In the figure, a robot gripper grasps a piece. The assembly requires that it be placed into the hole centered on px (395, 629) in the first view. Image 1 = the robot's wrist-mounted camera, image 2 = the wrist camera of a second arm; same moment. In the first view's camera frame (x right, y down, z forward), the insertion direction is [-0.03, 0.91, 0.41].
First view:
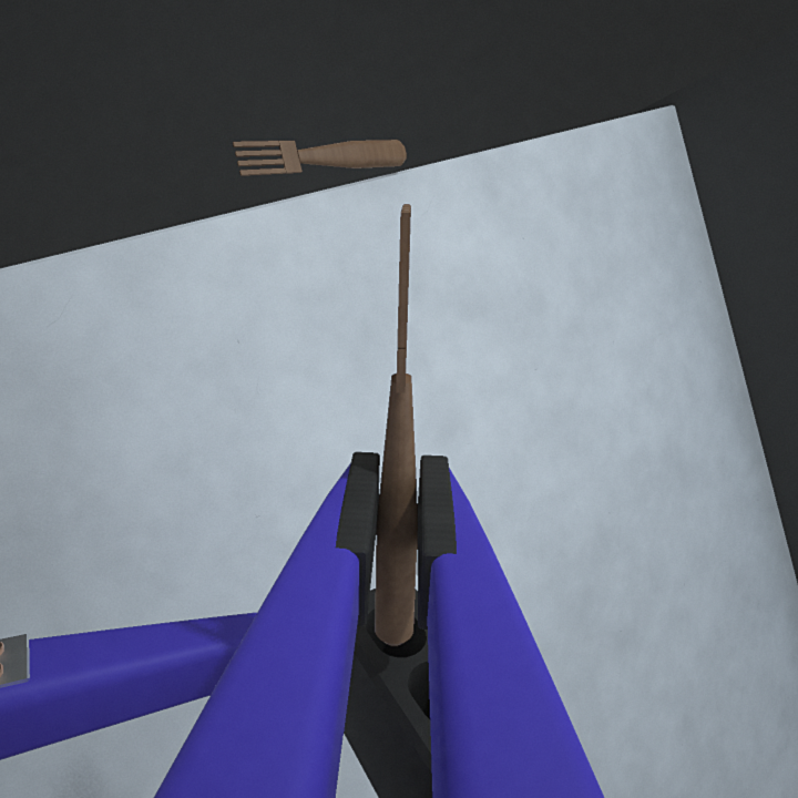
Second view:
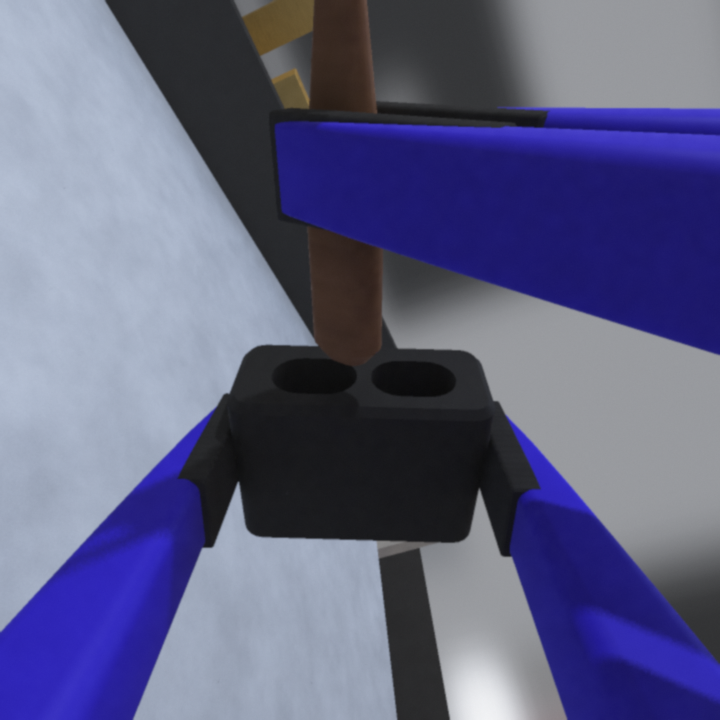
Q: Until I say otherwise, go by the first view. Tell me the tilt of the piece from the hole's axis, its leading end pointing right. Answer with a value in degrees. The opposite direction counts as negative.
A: 0.5
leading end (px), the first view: (394, 632)
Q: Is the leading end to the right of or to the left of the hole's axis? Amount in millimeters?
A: 0 mm
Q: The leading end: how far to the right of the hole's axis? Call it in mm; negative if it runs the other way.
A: 0
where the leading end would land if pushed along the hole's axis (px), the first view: (393, 657)
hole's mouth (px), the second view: (314, 375)
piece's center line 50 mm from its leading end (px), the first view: (398, 478)
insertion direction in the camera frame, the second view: [-0.02, 0.84, 0.54]
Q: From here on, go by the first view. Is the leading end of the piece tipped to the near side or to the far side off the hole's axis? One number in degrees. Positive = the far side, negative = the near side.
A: -1.5
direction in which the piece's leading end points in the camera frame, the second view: [0.01, 0.84, 0.54]
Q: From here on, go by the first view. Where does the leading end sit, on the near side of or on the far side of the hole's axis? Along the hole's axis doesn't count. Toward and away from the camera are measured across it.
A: near side
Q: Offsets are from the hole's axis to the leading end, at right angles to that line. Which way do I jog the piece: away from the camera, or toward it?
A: away
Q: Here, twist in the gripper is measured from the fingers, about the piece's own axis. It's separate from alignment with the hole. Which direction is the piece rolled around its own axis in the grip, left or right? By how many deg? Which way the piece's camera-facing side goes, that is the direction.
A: 0.0 deg
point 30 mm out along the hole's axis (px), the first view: (398, 551)
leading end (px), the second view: (347, 356)
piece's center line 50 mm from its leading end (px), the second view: (342, 127)
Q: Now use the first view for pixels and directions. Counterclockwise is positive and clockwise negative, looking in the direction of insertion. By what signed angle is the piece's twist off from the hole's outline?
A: -32.4°
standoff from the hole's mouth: 10 mm
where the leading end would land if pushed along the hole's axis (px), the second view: (347, 389)
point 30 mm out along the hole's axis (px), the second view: (310, 265)
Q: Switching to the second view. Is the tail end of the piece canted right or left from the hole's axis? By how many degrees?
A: left, 1.5 deg
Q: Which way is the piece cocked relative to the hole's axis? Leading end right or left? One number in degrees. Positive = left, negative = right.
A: -1.5
